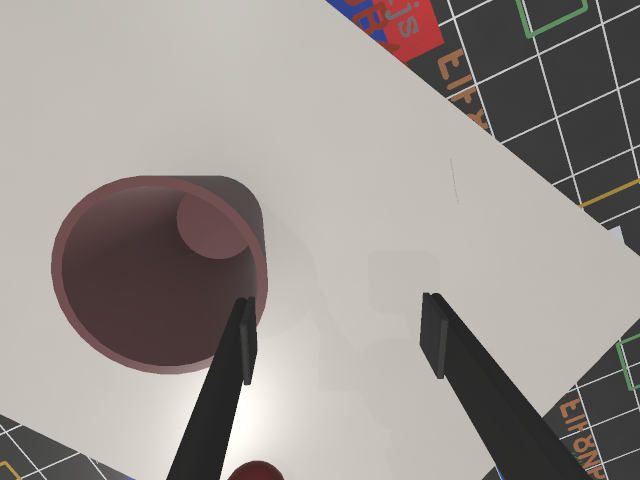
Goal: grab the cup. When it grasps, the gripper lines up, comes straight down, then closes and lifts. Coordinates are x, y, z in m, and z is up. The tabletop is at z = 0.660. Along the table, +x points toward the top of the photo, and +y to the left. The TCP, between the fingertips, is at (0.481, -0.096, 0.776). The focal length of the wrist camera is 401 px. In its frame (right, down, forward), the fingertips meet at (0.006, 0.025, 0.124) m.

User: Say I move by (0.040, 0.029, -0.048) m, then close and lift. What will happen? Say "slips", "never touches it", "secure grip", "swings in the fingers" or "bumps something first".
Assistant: bumps something first

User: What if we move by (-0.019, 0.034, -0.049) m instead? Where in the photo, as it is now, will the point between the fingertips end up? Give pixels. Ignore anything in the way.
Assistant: (250, 310)

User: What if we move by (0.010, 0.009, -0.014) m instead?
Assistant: (308, 276)

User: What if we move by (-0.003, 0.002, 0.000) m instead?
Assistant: (332, 330)

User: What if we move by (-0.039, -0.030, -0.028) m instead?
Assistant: (405, 376)

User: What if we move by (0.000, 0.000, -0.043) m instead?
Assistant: (330, 272)

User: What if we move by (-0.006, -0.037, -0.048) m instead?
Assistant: (413, 280)

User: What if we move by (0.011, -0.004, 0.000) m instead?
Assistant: (351, 288)

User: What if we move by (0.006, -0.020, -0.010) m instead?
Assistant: (398, 291)
